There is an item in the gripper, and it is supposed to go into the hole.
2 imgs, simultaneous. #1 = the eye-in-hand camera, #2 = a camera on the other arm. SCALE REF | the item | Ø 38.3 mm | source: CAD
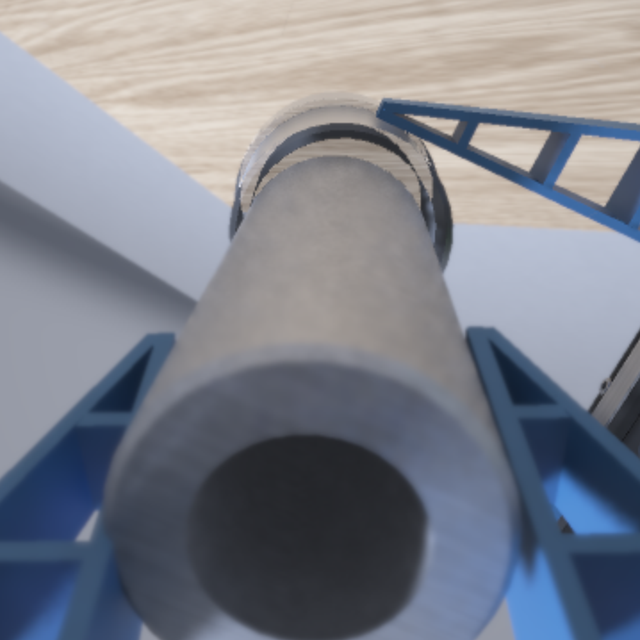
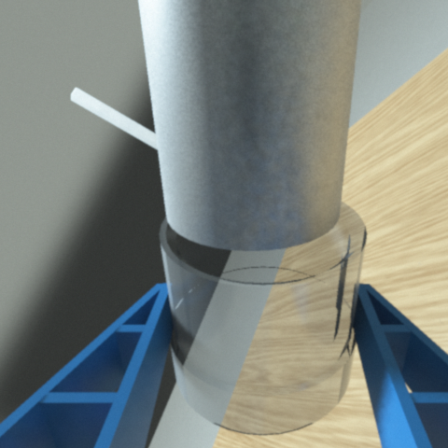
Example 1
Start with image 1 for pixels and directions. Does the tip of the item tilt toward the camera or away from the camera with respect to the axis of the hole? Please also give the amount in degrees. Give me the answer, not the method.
1° away
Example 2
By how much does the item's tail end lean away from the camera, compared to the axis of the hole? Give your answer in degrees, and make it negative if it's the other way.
-1
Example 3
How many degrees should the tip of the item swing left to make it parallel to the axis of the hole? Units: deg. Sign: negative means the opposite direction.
3
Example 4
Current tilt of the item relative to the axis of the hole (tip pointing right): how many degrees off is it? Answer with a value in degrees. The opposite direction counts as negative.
3
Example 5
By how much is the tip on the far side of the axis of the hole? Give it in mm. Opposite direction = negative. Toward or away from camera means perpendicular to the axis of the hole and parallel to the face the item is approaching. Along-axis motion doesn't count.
1.6
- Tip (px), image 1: (334, 249)
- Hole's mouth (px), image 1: (340, 236)
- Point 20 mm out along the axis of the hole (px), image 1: (344, 265)
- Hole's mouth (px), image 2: (263, 225)
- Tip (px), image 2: (253, 208)
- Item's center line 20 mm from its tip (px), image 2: (252, 116)
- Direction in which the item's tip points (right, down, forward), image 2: [0.00, 0.85, 0.53]
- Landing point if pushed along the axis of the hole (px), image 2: (253, 223)
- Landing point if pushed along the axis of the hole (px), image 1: (333, 244)
